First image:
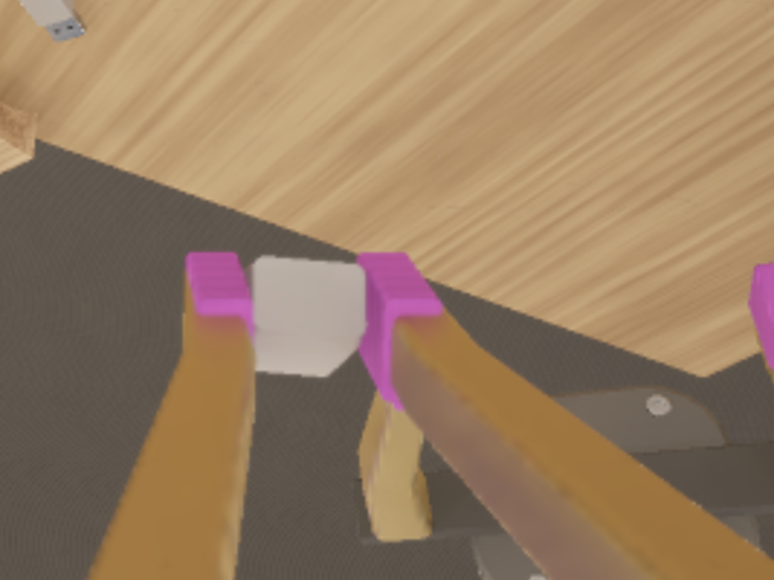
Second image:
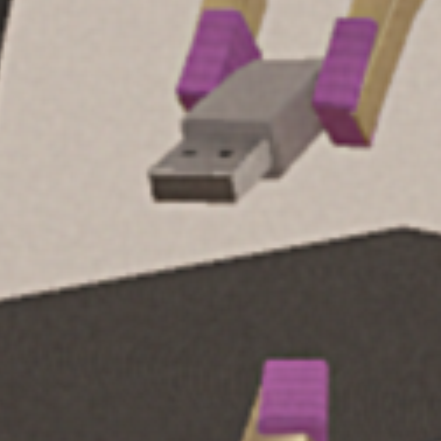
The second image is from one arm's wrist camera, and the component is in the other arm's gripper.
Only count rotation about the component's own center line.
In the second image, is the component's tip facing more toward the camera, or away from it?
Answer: toward
